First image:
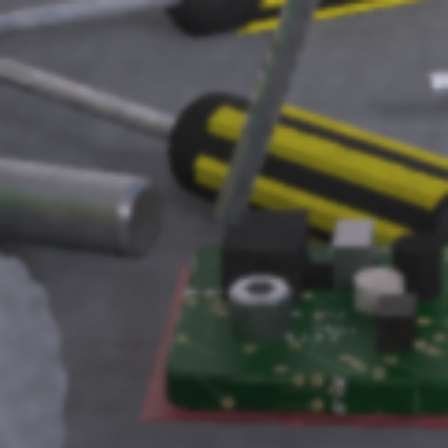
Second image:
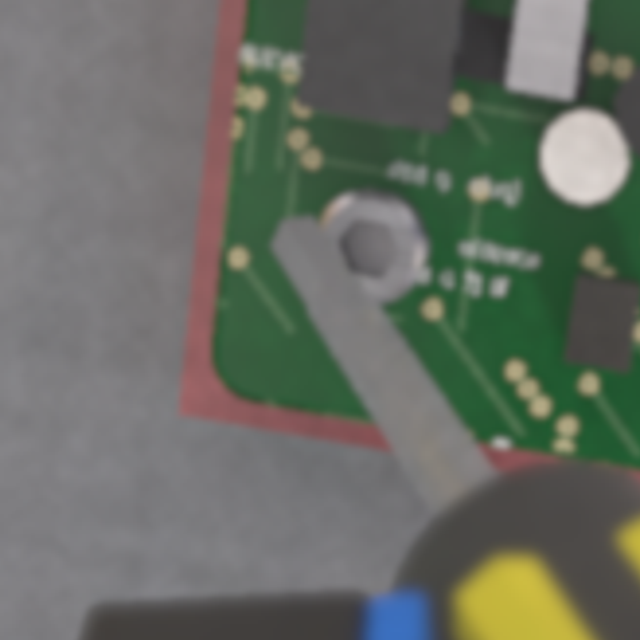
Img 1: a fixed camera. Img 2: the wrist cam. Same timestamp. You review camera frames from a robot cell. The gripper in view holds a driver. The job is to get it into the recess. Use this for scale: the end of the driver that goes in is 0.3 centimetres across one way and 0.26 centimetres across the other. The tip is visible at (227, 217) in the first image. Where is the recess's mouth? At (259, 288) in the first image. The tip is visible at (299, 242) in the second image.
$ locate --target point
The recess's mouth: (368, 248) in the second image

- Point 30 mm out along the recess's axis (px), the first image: (252, 1)
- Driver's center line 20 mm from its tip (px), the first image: (285, 51)
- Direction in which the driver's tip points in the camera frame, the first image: [-0.25, 0.75, 0.62]
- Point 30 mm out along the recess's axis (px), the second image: (307, 300)
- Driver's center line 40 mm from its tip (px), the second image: (489, 531)
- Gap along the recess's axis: 7.4 mm
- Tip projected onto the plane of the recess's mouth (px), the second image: (315, 232)
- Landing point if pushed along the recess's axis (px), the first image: (229, 286)

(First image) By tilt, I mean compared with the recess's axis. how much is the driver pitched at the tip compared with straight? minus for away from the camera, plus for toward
-11.6°

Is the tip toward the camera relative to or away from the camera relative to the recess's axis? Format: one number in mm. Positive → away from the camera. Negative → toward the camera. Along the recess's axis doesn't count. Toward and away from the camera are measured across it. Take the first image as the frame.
0.7

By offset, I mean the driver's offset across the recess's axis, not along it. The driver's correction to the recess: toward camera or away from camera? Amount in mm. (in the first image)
Toward camera, 0.7 mm.

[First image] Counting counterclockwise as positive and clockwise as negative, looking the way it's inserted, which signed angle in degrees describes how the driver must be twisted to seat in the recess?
-12.9°

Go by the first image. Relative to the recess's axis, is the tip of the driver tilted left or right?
Left

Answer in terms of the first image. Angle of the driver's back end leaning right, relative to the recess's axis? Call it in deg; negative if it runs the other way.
17.1
